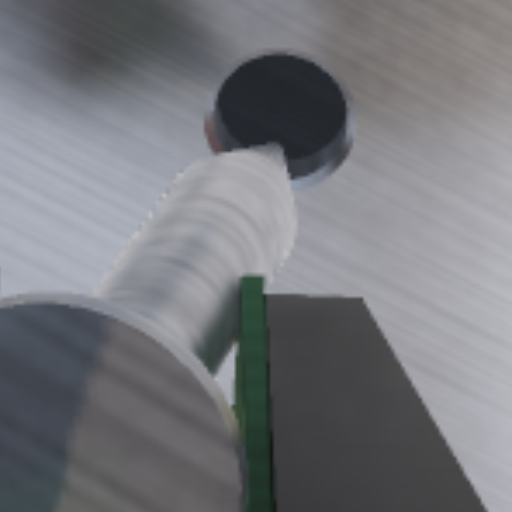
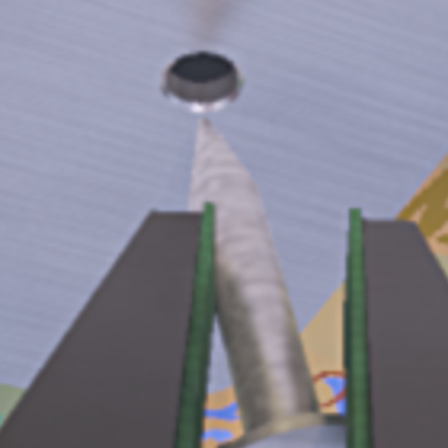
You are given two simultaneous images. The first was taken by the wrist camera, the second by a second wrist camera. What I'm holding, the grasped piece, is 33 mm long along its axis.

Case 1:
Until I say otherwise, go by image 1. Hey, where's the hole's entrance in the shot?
(279, 120)

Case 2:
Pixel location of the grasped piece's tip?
(274, 151)

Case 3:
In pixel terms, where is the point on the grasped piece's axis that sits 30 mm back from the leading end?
(88, 433)

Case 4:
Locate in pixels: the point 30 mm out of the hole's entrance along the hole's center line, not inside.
(236, 406)

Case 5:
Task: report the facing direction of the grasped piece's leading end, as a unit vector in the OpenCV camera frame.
[0.27, -0.30, 0.91]

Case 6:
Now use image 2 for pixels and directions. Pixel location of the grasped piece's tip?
(203, 121)

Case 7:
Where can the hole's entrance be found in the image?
(202, 82)

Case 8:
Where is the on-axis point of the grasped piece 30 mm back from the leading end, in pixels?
(286, 436)

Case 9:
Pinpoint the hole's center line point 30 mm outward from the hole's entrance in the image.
(212, 386)

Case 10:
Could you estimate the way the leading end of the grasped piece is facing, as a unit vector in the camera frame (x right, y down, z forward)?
[-0.22, -0.70, 0.68]

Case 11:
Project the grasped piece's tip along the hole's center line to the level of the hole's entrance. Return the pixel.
(202, 83)

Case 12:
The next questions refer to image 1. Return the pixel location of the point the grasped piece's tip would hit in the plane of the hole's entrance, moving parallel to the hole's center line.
(279, 118)

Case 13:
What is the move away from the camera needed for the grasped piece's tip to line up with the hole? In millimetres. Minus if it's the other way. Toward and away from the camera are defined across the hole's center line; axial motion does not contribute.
0.1

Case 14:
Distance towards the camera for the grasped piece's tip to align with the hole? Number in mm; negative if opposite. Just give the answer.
-0.1

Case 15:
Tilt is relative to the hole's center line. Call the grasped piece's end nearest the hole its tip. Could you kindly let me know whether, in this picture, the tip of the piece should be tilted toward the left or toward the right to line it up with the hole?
The tip should be tilted toward the left.
